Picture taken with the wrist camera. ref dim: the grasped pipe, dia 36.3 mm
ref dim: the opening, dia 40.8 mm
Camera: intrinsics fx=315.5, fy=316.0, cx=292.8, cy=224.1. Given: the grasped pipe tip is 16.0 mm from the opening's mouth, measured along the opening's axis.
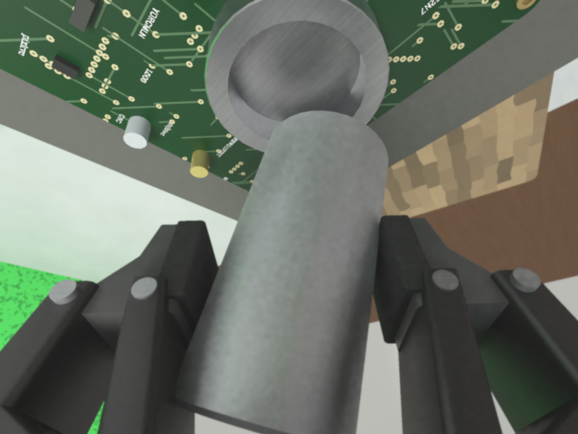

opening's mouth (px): (297, 93)
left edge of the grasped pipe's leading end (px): (270, 156)
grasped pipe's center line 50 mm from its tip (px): (285, 323)
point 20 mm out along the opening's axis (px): (302, 142)
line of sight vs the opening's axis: 37°
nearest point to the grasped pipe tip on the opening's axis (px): (301, 131)
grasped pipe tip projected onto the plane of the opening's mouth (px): (320, 124)
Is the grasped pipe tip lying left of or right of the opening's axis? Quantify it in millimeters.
right, 6 mm
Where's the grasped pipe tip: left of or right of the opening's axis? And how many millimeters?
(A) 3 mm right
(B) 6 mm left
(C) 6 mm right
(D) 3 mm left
C
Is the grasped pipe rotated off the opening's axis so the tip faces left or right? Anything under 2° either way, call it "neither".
right
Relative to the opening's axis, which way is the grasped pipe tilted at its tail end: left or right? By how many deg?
left, 17°
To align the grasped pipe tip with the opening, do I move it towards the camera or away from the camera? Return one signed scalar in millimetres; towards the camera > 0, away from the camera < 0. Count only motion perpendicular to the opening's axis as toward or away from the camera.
13
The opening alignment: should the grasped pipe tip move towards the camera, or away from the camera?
towards
